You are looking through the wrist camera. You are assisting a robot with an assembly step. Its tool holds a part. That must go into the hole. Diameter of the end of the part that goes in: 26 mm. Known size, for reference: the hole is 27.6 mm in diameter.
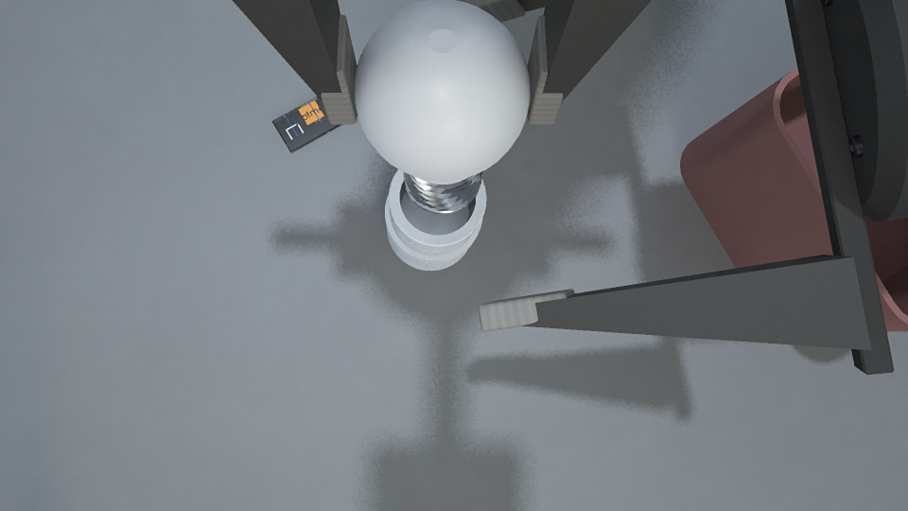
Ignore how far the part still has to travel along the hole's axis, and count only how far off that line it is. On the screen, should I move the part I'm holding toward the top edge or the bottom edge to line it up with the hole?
bottom
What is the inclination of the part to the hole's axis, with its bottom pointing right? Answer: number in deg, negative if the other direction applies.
4
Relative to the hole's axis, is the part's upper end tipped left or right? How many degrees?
Left, 4°
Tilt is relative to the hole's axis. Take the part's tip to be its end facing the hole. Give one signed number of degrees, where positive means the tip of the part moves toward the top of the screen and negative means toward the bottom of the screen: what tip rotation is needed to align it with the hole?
9
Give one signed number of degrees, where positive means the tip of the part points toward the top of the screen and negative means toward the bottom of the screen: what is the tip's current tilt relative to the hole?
-9
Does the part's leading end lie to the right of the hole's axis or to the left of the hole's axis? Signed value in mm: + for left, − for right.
-0.5
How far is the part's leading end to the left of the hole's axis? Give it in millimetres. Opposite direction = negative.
-0.5
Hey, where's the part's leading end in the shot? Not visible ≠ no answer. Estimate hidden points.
(442, 179)
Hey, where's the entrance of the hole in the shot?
(437, 197)
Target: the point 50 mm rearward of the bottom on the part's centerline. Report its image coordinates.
(442, 101)
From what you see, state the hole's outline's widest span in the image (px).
77 px
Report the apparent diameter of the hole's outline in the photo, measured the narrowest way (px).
74 px
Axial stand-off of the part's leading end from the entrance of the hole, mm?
Unclear when looking along the axis: probably 9 to 34 mm. A look from the side would help.
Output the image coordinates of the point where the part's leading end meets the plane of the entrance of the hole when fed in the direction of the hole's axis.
(439, 192)
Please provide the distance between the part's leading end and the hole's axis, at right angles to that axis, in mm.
2.0 mm
